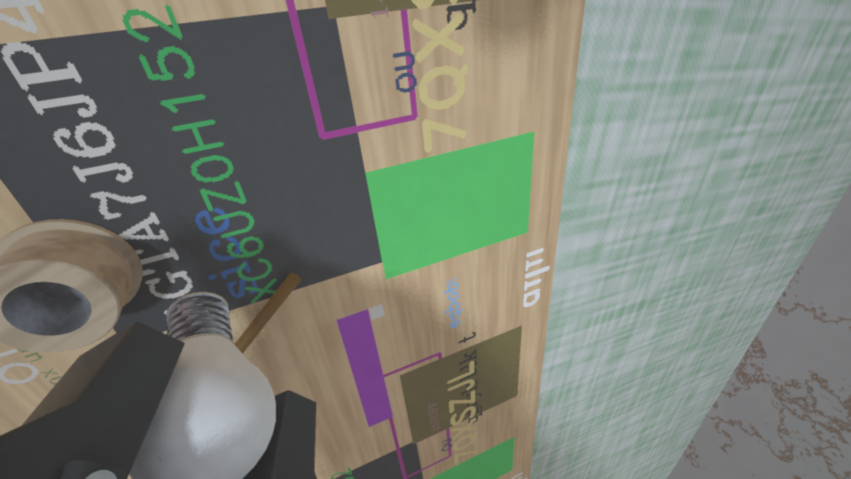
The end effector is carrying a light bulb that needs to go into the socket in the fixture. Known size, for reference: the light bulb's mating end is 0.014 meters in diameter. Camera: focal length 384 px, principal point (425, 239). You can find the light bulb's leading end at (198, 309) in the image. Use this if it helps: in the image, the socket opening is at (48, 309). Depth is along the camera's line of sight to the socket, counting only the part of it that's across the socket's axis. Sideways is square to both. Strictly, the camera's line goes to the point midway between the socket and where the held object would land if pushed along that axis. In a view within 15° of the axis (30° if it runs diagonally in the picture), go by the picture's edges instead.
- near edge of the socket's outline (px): (56, 282)
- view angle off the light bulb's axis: 48.4 deg
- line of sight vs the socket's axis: 39.9 deg
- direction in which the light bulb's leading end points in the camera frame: [-0.42, -0.63, 0.65]
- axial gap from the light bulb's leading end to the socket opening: 4.0 mm
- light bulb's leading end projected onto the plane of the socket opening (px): (200, 300)
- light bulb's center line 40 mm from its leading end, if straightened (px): (181, 452)

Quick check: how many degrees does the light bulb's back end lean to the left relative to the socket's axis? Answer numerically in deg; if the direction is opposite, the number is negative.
-8.7

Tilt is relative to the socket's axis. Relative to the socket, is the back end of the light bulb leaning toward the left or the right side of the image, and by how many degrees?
Toward the right side, 8.7 degrees

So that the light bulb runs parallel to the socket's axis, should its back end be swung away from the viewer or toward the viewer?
toward
